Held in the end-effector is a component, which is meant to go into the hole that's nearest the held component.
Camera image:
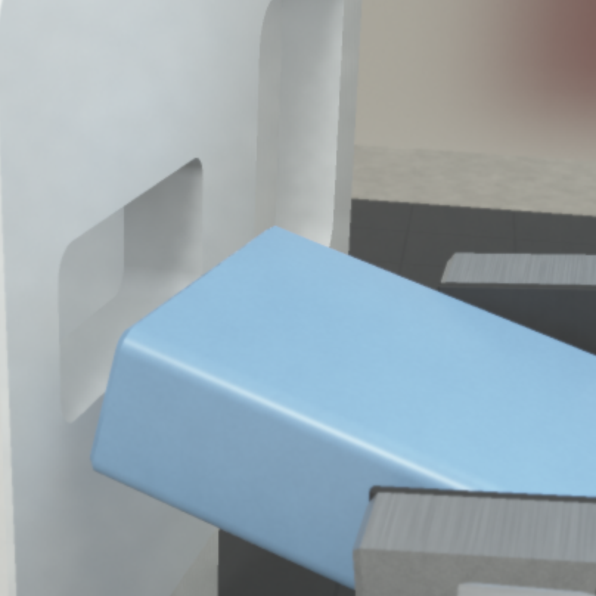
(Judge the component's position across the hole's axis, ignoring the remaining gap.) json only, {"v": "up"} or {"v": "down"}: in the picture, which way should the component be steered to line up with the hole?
{"v": "up"}
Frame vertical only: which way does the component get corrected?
Toward the top
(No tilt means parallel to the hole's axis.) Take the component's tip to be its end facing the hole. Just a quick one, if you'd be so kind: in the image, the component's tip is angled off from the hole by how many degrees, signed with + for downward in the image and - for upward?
-15°
